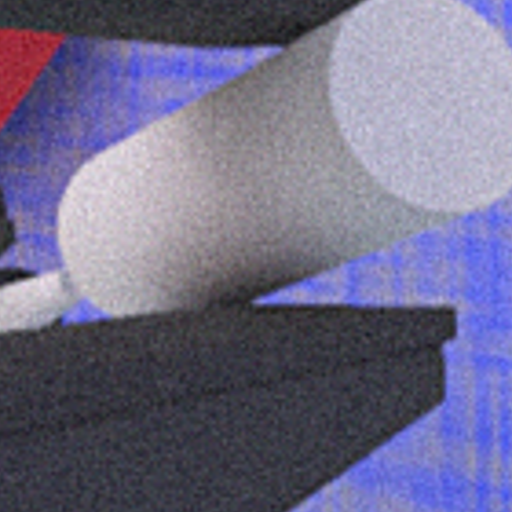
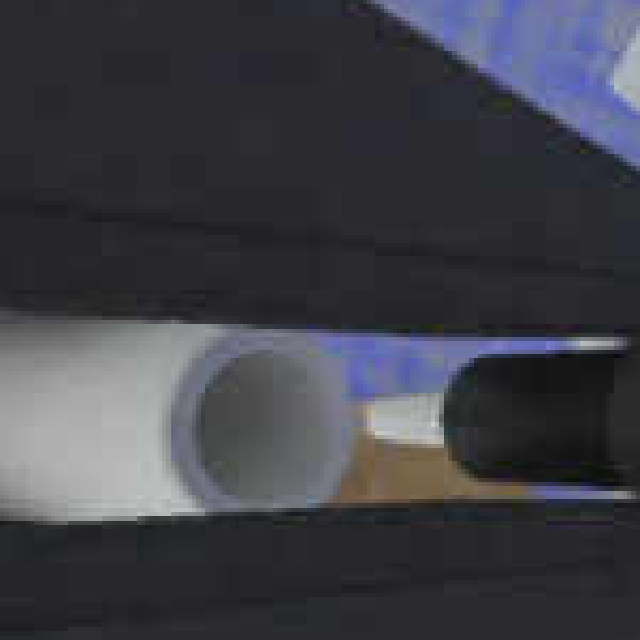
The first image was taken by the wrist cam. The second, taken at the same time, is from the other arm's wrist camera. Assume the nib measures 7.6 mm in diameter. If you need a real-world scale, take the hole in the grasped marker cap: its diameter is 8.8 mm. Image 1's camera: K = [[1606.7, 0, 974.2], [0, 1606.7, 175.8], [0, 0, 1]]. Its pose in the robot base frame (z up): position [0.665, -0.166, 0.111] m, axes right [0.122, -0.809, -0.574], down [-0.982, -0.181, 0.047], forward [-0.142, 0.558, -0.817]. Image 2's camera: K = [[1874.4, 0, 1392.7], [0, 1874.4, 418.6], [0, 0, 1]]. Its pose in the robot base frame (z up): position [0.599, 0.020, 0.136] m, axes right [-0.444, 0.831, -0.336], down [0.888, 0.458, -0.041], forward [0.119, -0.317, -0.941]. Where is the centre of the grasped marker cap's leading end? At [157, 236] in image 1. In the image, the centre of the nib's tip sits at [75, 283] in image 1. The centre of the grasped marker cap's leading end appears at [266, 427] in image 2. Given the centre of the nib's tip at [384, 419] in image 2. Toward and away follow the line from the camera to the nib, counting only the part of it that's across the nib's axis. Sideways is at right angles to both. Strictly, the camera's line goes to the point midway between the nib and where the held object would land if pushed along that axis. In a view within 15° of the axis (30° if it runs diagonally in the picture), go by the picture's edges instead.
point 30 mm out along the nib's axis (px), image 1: [349, 150]
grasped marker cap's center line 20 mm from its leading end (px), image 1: [326, 153]
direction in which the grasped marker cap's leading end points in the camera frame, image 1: [-0.78, 0.26, 0.58]
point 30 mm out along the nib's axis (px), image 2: [38, 419]
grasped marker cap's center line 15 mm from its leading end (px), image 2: [76, 419]
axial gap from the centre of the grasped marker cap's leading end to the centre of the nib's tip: 9.8 mm
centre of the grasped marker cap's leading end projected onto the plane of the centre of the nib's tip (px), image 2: [387, 428]
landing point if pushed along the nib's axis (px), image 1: [77, 275]
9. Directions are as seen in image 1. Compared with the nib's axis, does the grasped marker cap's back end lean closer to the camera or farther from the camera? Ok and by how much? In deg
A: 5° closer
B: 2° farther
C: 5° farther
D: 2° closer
A
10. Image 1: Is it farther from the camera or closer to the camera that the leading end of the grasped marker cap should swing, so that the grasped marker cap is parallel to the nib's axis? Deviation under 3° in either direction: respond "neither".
closer
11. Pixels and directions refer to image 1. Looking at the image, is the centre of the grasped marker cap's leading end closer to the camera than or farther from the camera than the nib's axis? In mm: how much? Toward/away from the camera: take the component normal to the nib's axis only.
0.4 mm farther
